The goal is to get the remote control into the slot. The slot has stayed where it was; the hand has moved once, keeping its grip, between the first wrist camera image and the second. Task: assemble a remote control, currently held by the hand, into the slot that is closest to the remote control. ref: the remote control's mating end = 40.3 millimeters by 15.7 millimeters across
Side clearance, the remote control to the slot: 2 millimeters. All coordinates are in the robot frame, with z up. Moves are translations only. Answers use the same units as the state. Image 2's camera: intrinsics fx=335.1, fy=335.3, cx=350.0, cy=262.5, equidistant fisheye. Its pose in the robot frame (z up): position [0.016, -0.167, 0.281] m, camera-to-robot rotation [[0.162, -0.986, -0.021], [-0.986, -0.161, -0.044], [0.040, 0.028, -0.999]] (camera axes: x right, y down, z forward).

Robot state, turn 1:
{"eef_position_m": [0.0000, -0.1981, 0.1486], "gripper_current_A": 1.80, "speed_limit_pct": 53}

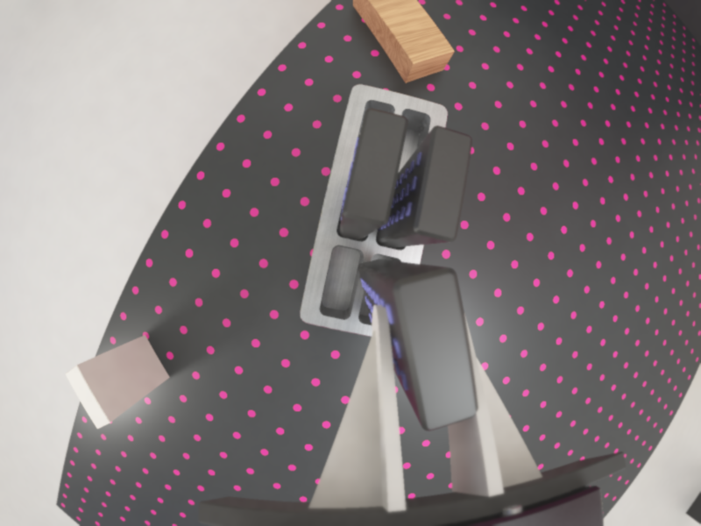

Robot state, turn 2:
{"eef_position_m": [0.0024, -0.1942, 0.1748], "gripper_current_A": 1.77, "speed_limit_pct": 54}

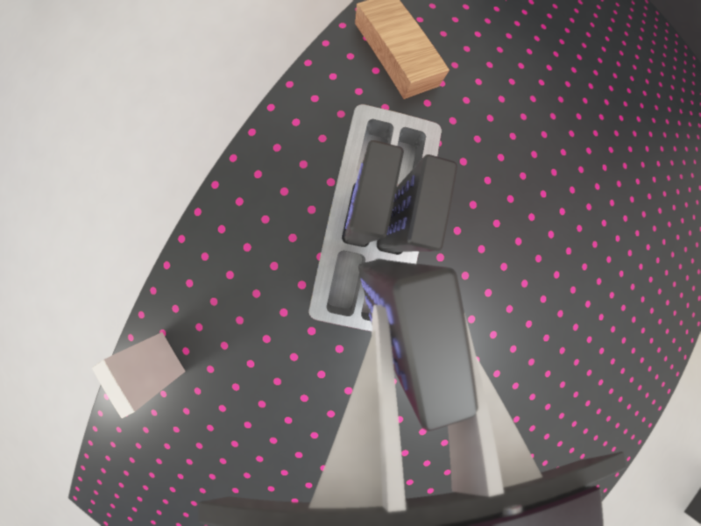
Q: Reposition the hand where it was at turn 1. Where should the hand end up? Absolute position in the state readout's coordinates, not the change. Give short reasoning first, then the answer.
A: Now at [0.0024, -0.1942, 0.1748]
Move by [-0.0024, -0.0039, -0.0262]
x: 0.0024 - 0.0024 = 0.0000
y: -0.1942 - 0.0039 = -0.1981
z: 0.1748 - 0.0262 = 0.1486
=> [0.0000, -0.1981, 0.1486]
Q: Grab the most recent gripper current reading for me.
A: 1.77 A
